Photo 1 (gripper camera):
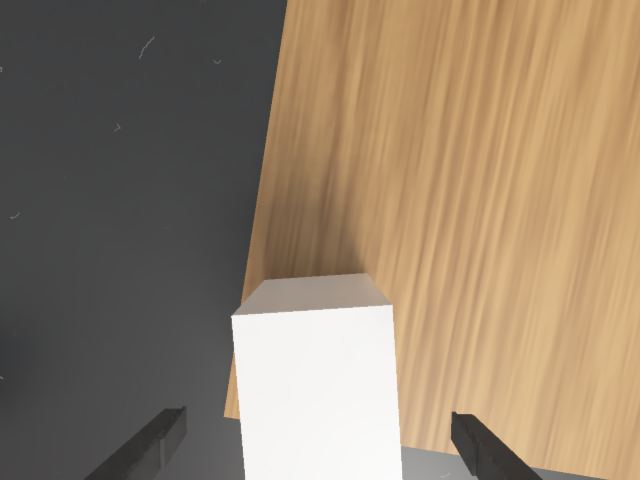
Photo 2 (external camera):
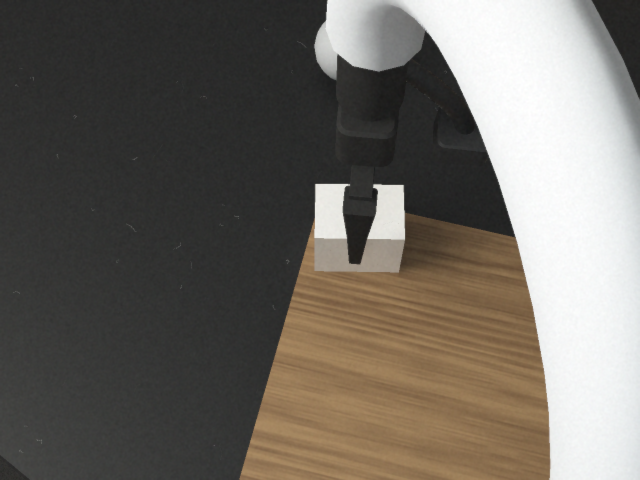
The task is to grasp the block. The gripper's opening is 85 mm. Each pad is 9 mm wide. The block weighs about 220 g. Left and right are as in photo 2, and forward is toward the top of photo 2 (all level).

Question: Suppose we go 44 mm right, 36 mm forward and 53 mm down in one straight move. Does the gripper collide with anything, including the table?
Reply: Yes
